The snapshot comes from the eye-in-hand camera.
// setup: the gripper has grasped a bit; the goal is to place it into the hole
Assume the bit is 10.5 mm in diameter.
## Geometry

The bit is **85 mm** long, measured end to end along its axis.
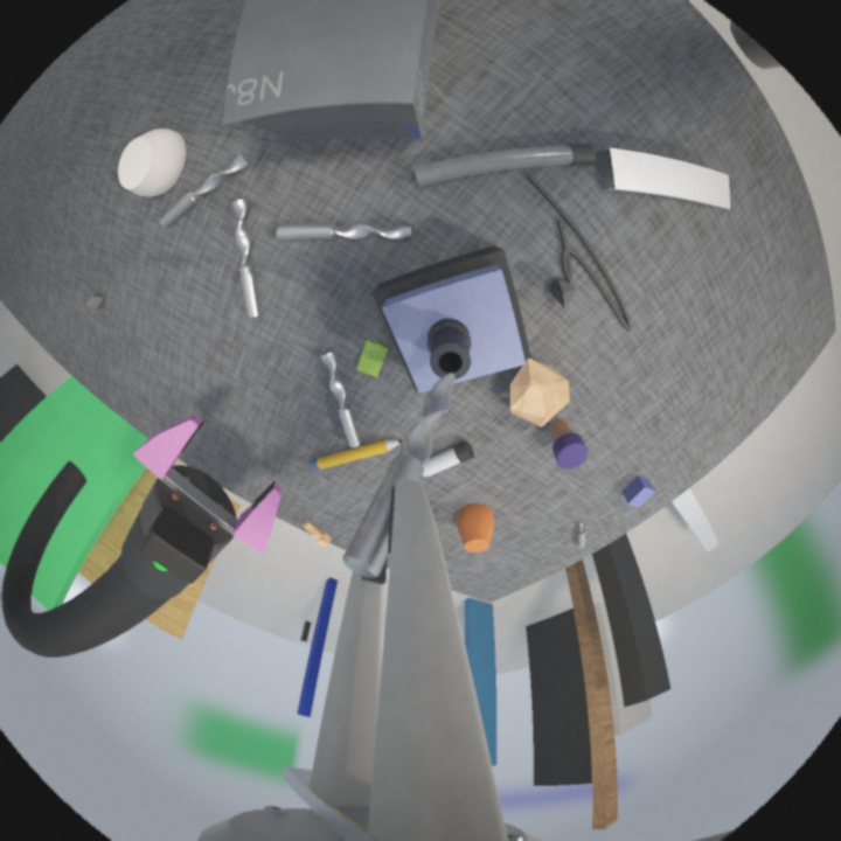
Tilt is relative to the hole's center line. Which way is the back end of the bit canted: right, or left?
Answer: It's canted left.
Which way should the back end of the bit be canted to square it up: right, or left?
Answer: It should be canted right.
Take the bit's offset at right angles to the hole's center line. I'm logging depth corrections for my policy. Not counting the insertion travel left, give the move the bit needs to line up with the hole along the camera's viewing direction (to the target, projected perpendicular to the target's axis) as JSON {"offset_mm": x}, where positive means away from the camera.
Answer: {"offset_mm": -4}
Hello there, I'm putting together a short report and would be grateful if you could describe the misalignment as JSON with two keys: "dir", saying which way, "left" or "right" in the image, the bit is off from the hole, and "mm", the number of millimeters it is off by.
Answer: {"dir": "left", "mm": 1}
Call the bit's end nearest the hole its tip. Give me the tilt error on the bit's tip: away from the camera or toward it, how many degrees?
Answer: Toward the camera, 5°
